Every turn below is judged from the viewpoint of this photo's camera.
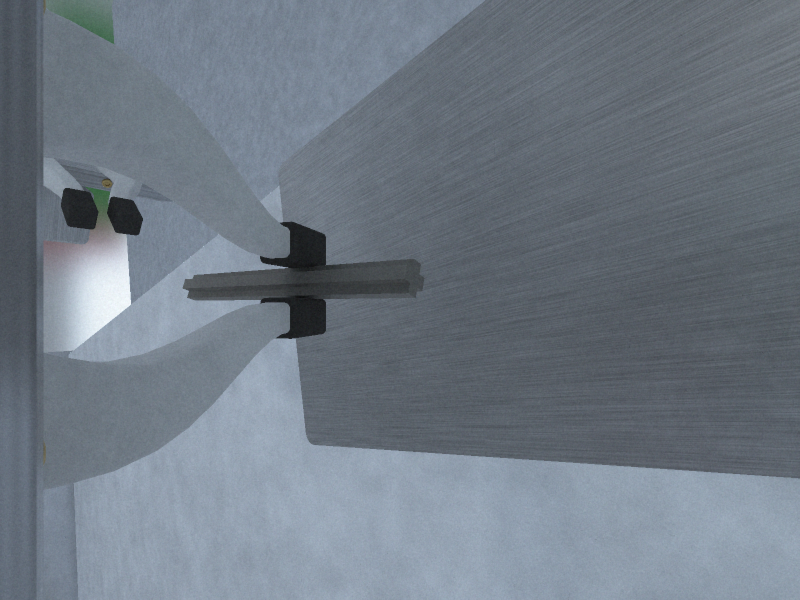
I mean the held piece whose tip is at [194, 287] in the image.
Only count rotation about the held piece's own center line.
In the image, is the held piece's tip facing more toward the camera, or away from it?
Away
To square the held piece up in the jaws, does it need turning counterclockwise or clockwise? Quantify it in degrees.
17° counterclockwise
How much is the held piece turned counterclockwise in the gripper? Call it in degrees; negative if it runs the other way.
-17
